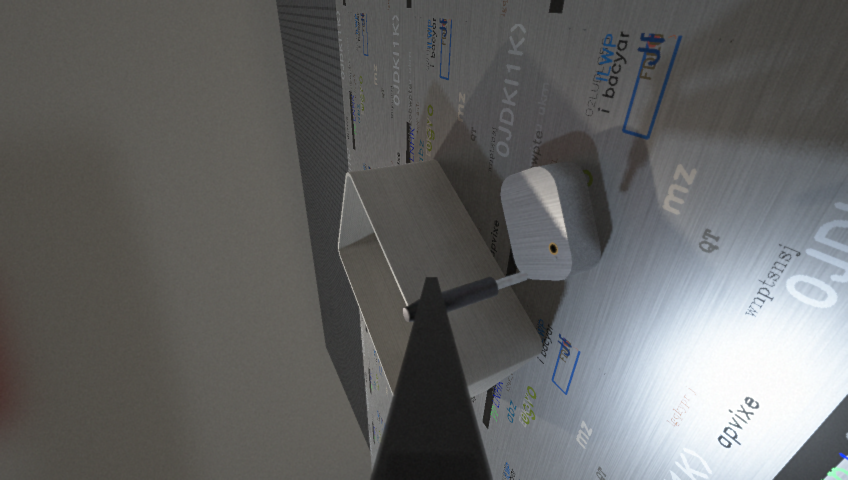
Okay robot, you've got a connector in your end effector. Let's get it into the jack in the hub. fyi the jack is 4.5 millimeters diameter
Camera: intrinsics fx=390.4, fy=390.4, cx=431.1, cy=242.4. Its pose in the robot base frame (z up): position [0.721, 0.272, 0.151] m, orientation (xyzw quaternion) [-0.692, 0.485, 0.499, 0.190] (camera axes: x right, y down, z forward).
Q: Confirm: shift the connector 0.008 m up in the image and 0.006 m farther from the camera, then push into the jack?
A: Yes. It's already straight, so go ahead.
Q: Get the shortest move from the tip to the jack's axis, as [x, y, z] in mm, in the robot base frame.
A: [2.0, 9.3, 0.0]
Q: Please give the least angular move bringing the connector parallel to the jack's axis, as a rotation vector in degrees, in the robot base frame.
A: [0, 0, 0]
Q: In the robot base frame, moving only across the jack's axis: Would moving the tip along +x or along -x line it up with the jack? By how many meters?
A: 0.002 m +x
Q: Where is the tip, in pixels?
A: (525, 275)
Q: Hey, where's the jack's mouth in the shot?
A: (553, 248)
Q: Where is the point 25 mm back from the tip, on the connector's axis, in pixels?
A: (478, 291)
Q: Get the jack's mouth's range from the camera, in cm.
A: 19.7 cm
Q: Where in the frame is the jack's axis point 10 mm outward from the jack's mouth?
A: (537, 253)
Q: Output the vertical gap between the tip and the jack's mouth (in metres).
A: 0.025
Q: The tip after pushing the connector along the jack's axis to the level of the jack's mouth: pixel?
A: (566, 261)
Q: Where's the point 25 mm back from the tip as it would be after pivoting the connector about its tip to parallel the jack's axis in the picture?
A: (478, 291)
